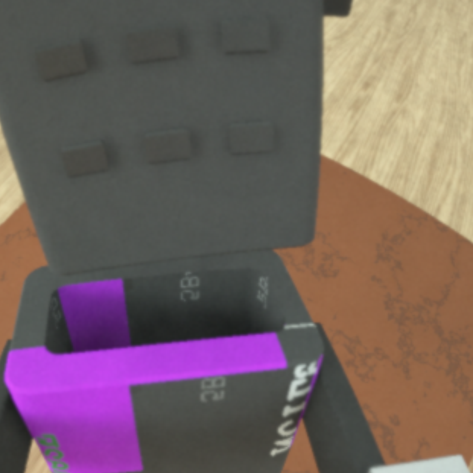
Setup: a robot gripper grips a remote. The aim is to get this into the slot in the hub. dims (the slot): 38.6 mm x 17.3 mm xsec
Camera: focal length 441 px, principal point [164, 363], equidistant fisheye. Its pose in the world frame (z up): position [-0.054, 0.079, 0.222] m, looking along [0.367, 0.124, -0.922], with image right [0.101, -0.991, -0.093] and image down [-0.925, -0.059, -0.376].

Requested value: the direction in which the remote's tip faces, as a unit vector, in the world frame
[-0.32, -0.07, -0.95]
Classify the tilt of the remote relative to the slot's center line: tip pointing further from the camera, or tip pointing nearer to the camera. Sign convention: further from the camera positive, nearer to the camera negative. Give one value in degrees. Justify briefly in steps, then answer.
If it were straight, the remote would be seen about 59° from end-on
It's seen about 58° from end-on
Its back end leans 59 - 58 = 1° nearer to the camera, so its tip points further from the camera
Answer: +1
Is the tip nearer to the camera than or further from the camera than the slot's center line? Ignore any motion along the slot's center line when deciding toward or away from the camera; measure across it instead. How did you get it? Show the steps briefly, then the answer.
Tip at [179, 231], slot at [162, 306]
Gap along the axis ≈ 13.0 mm
Pushed straight in, it lands at [180, 297]
Its miss has a component of 7.8 px further from the camera
Scale that way ≈ 3.88 px/mm
Offset = 7.8 / 3.88 = 2.0 mm
Answer: Further
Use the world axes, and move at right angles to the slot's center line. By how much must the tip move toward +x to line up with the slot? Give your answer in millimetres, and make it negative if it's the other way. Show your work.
Move to the right ≈ -3.1 mm, along [0.13, -0.99, -0.06]
Move further from the camera ≈ -2.0 mm, along [0.93, 0.14, -0.33]
x: -3.1 × 0.13 + -2.0 × 0.93 = -2.3 mm
Answer: -2.3
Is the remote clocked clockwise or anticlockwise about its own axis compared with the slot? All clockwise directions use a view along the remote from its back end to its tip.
Clockwise
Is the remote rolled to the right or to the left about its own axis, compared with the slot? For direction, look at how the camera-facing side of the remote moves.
Left
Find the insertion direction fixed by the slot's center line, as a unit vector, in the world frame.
[-0.34, 0.01, -0.94]
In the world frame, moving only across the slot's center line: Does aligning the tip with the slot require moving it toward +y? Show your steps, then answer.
Move to the right ≈ -3.1 mm, along [0.13, -0.99, -0.06]
Move further from the camera ≈ -2.0 mm, along [0.93, 0.14, -0.33]
y: -3.1 × -0.99 + -2.0 × 0.14 = 2.8 mm
Answer: Yes
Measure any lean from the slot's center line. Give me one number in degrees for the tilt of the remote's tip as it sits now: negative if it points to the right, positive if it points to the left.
-5°
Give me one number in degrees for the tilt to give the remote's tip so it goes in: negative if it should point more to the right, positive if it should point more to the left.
+5°
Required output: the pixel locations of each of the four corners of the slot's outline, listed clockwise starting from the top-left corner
[51, 287], [262, 266], [290, 331], [42, 357]
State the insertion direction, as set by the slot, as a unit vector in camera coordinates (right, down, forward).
[0.04, 0.67, 0.74]
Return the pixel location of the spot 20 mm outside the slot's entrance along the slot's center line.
[156, 196]
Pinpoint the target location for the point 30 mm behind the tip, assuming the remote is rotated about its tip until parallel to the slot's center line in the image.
[172, 26]
